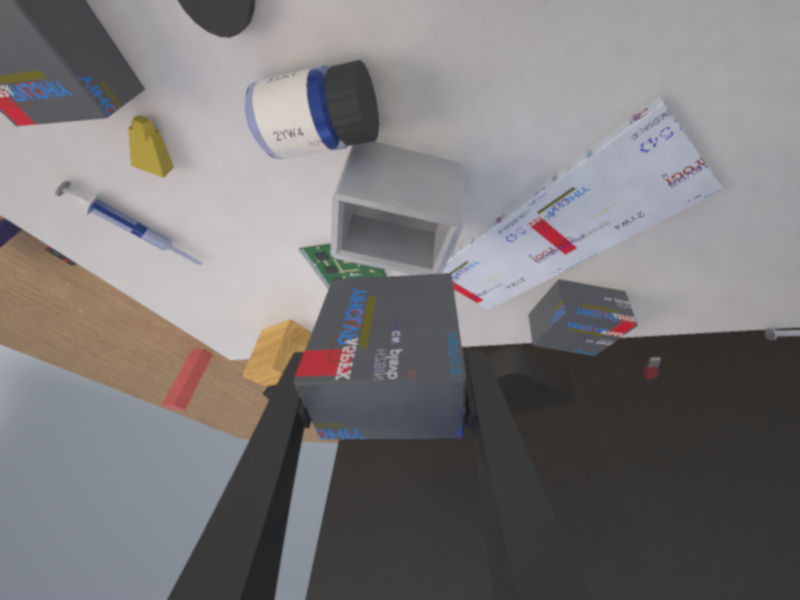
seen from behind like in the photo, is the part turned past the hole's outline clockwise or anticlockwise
anticlockwise
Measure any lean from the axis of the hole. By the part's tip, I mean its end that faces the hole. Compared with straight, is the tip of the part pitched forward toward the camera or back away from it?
The tip is pitched back away from the camera.
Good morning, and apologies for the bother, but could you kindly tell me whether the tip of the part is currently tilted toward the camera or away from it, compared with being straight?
Away
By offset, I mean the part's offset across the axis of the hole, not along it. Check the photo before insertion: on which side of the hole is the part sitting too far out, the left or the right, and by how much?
The right, 6 mm
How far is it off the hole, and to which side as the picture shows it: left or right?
6 mm to the right
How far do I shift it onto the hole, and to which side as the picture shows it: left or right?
6 mm to the left
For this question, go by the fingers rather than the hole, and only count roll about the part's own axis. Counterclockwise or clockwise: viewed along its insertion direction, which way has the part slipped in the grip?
It has slipped counterclockwise in the grip.
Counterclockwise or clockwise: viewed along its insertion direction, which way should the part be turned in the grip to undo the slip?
It should be turned clockwise in the grip.
